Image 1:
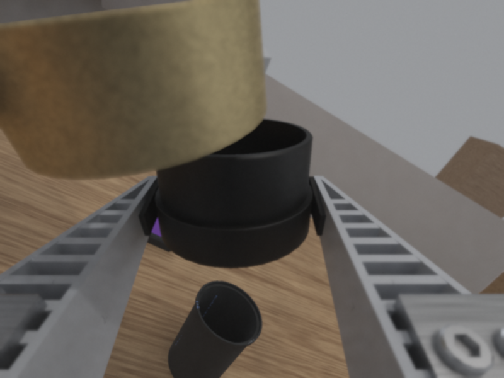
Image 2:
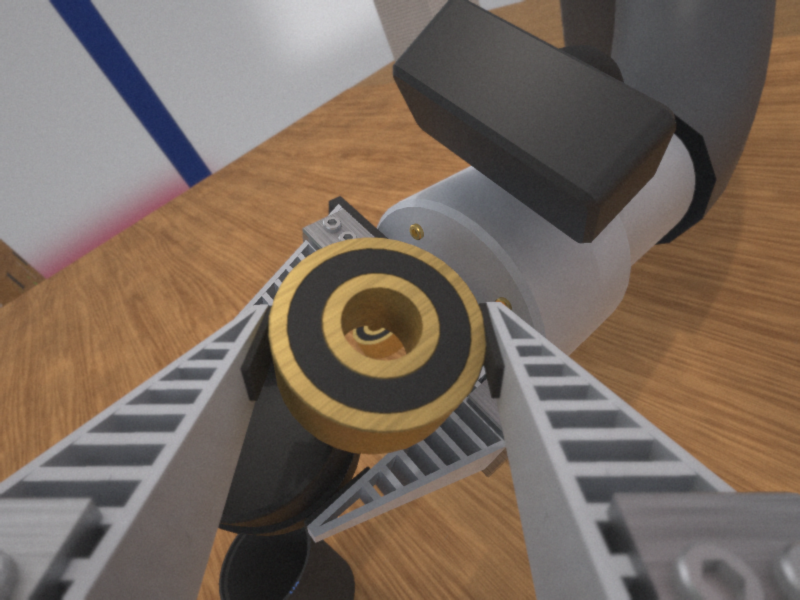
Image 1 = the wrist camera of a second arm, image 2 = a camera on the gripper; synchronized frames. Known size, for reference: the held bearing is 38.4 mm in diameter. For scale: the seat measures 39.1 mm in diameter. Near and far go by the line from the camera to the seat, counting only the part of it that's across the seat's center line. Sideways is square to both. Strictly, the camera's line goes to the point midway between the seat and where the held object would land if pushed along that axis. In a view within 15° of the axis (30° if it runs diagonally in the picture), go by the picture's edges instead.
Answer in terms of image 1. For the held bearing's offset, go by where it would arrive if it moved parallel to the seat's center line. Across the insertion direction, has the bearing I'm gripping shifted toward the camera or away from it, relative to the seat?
It has shifted toward the camera.
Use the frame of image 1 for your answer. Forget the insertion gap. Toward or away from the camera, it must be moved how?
Away from the camera
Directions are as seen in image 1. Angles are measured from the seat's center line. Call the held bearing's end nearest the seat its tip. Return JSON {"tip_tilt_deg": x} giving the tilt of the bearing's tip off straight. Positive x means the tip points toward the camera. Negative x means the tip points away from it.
{"tip_tilt_deg": -8}
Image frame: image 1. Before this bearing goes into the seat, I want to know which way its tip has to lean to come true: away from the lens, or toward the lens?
Toward the lens
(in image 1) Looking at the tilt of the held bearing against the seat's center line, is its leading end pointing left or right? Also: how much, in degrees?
right, 7°
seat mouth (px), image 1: (233, 132)
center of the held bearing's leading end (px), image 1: (154, 117)
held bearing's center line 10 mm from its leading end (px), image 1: (133, 53)
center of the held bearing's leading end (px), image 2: (371, 357)
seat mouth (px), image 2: (245, 412)
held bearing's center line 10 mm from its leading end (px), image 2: (378, 335)
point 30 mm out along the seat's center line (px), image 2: (182, 359)
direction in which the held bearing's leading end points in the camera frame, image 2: [-0.18, 0.52, 0.84]
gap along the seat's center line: 8.8 mm
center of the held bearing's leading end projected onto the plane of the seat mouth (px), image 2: (374, 372)
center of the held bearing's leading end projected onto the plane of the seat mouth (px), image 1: (161, 166)
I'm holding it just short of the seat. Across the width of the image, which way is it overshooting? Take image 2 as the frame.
To the right.
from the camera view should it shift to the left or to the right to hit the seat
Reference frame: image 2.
to the left
